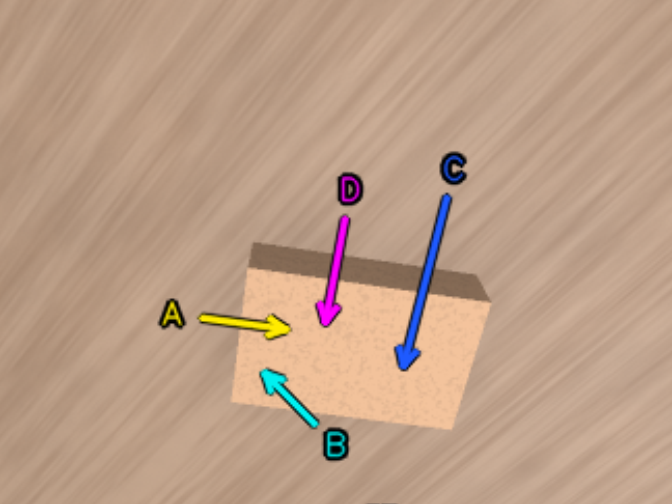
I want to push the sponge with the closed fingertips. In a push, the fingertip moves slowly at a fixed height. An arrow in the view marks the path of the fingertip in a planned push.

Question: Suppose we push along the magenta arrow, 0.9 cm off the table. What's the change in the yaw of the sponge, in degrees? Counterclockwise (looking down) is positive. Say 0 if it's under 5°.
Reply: 19
